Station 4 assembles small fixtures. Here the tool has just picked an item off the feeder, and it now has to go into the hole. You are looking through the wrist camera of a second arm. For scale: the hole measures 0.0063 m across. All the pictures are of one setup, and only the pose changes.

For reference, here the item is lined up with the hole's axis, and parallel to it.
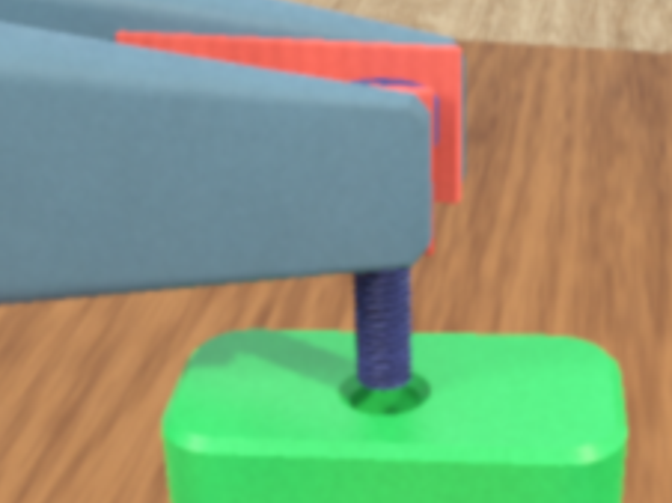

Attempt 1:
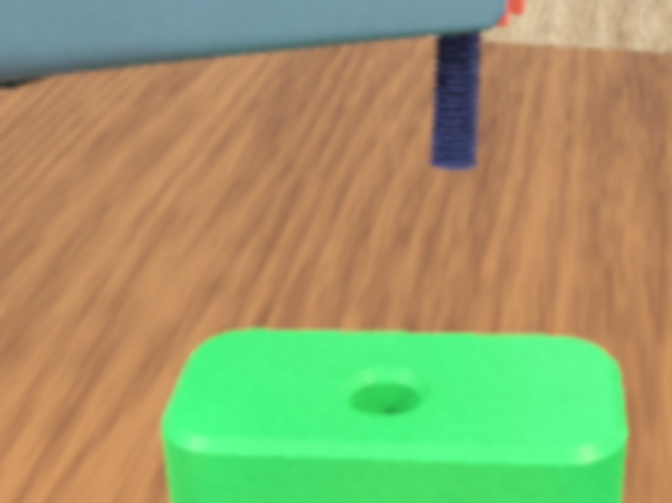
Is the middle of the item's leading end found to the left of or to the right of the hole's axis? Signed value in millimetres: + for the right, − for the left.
7
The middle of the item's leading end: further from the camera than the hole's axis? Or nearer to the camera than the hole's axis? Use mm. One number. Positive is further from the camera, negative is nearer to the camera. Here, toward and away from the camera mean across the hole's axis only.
30
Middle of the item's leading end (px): (453,164)
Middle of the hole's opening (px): (384,390)

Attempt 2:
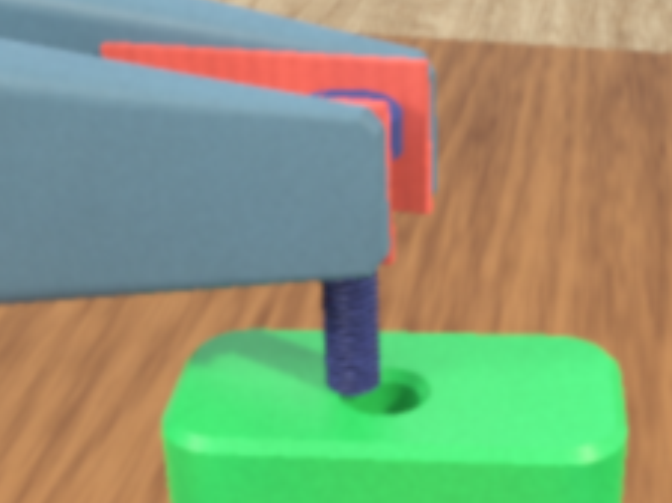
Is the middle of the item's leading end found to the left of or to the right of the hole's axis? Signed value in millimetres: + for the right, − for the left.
-3
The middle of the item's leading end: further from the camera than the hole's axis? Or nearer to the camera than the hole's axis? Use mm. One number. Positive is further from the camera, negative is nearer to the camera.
1
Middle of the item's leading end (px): (353,382)
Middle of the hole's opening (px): (384,390)

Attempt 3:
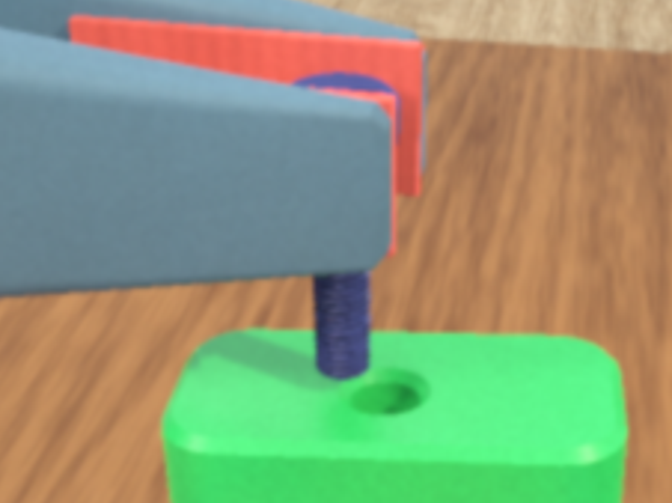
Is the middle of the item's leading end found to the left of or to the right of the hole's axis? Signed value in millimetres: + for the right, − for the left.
-4
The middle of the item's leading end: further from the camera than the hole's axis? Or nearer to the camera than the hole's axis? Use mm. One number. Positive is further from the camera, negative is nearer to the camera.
1
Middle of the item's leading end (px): (342,365)
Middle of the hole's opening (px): (384,390)

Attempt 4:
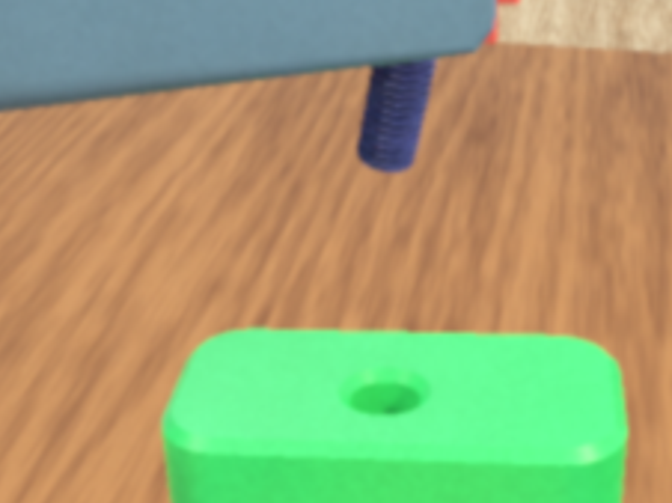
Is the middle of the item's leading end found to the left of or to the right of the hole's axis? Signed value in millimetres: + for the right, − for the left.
1
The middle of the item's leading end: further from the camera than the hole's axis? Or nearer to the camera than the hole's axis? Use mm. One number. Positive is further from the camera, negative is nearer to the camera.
2
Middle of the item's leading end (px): (385,156)
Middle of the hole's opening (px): (384,390)

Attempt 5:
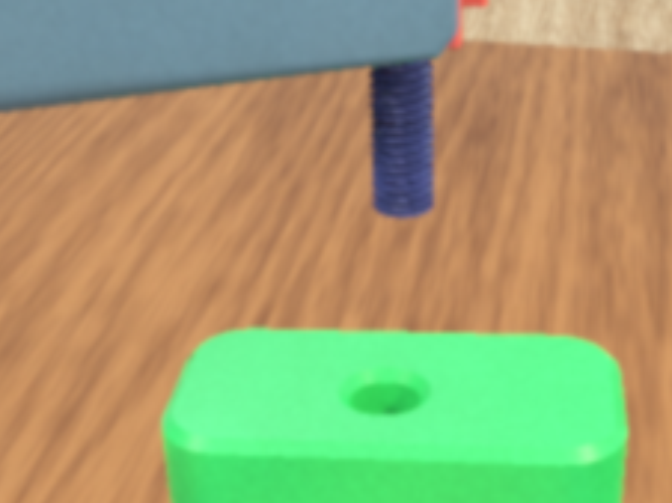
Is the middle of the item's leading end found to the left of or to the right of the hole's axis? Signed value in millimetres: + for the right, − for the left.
2
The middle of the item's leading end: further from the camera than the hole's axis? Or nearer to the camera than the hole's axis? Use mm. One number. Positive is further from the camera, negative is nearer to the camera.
-2
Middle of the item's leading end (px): (403,206)
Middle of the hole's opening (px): (384,390)

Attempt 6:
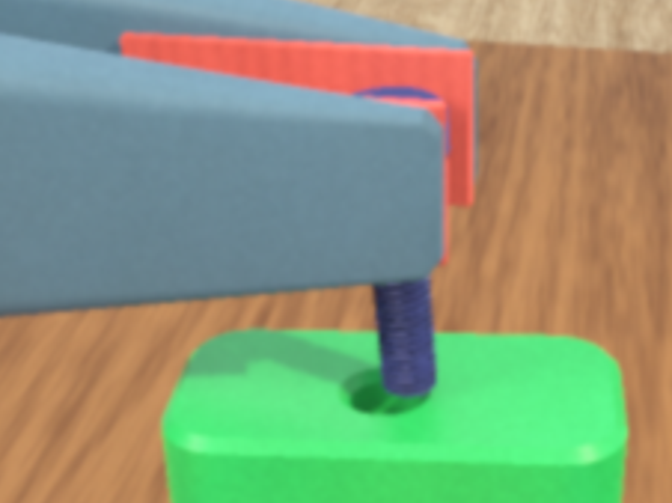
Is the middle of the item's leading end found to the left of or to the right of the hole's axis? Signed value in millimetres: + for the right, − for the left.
2
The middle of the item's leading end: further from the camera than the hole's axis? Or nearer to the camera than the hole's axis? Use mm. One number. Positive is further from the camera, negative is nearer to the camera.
-1
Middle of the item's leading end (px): (410,382)
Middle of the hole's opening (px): (384,390)

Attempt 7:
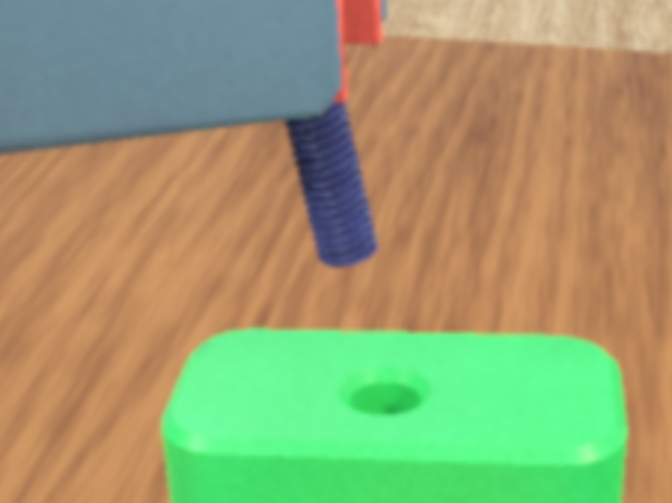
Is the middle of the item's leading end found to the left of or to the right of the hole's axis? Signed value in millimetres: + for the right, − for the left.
-3
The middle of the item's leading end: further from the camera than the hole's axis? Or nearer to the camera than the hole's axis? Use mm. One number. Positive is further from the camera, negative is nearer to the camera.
-4
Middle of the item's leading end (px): (348,253)
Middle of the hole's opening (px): (384,390)
